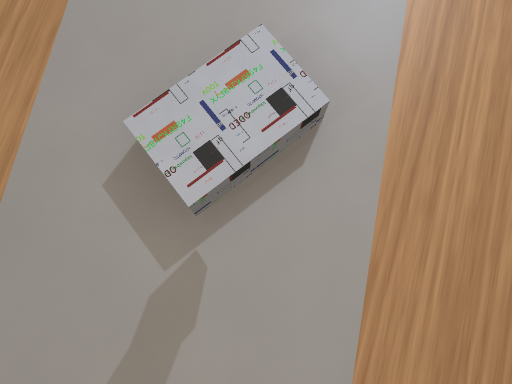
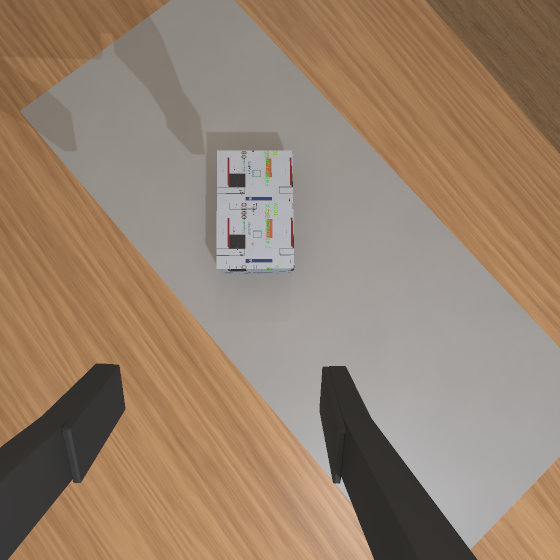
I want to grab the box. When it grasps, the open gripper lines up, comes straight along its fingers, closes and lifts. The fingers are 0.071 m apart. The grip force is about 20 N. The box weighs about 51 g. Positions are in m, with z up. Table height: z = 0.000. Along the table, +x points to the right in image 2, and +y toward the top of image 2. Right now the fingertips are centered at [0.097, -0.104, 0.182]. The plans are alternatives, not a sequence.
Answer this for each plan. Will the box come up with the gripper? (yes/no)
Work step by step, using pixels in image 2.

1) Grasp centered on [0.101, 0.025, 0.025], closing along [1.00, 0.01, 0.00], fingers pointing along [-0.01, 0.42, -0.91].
Open fingertips: [213, 196] and [296, 196]
Their height above the table: 0.025 m
Way in: clear.
The fingers overlap it by 0.012 m from their tips.
Width at the pads: 0.063 m
Once gripped, the pads press on it head-on.
Weight: about 51 g
Center of mass: [255, 214]
The pads can hold that.
Answer: yes

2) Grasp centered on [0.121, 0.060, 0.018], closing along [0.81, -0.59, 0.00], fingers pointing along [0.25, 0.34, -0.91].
Open fingertips: [246, 138] and [310, 184]
Their height above the table: 0.018 m
Way in: clear.
The fingers overlap it by 0.020 m from their tips.
They meet a corner or a slope.
That's too steep for friction to hold.
Answer: no

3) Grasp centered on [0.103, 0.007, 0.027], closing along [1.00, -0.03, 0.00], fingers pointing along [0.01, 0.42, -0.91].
Open fingertips: [214, 214] and [298, 218]
Their height above the table: 0.027 m
Way in: clear.
The fingers overlap it by 0.009 m from their tips.
Width at the pads: 0.063 m
Once gripped, the pads press on it head-on.
Weight: about 51 g
Center of mass: [255, 214]
The pads can hold that.
Answer: yes

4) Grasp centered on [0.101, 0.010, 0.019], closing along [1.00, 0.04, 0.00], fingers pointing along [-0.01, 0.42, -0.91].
Open fingertips: [214, 216] and [295, 214]
Their height above the table: 0.019 m
Way in: clear.
The fingers overlap it by 0.018 m from their tips.
Width at the pads: 0.063 m
Once gripped, the pads press on it head-on.
Weight: about 51 g
Center of mass: [255, 214]
The pads can hold that.
Answer: yes

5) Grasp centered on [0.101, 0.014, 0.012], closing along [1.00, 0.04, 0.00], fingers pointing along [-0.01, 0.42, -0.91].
Open fingertips: [216, 214] and [295, 212]
Their height above the table: 0.012 m
Way in: clear.
The fingers overlap it by 0.026 m from their tips.
Width at the pads: 0.063 m
Once gripped, the pads press on it head-on.
Weight: about 51 g
Center of mass: [255, 214]
The pads can hold that.
Answer: yes

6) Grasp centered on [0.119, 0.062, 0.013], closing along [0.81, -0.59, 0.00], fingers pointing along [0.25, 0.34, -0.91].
Open fingertips: [244, 139] and [308, 184]
Their height above the table: 0.013 m
Way in: clear.
The fingers overlap it by 0.024 m from their tips.
They meet a corner or a slope.
That's too steep for friction to hold.
Answer: no
